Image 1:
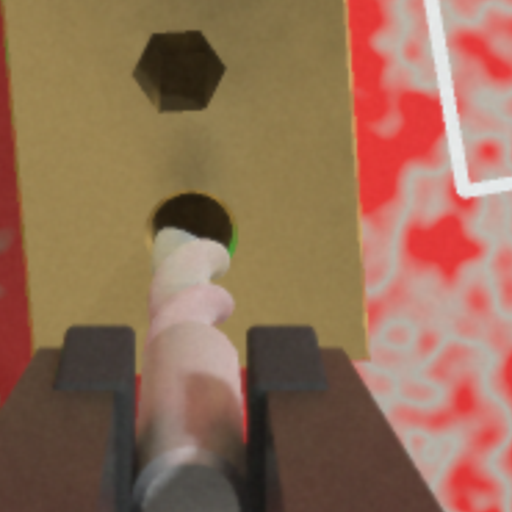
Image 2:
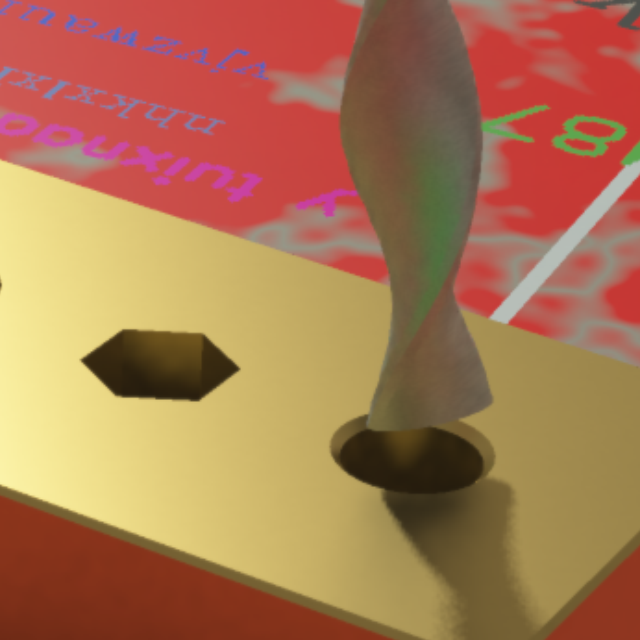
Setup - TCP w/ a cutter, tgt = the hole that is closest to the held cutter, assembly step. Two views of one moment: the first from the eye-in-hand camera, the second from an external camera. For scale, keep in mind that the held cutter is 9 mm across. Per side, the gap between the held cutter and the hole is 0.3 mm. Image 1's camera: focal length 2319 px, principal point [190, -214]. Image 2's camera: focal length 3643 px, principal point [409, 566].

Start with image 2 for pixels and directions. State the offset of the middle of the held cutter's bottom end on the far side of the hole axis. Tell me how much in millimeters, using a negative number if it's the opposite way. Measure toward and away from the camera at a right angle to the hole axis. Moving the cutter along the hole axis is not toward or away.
-0.7
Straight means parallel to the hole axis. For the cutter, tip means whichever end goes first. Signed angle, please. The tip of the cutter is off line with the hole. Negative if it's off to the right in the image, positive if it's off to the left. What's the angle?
-8°
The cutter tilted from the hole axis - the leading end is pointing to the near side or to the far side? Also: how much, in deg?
5° to the near side
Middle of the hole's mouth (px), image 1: [191, 233]
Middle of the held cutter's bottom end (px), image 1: [190, 254]
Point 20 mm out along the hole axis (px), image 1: [190, 299]
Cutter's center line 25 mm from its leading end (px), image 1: [190, 302]
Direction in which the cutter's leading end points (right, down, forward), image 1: [0.00, 0.00, 1.00]
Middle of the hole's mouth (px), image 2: [412, 451]
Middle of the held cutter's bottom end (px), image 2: [430, 412]
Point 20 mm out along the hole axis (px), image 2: [435, 177]
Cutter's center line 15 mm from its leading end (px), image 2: [415, 197]
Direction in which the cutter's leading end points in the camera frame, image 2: [0.06, 0.89, 0.45]
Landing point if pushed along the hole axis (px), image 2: [426, 457]
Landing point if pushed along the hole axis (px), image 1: [190, 243]
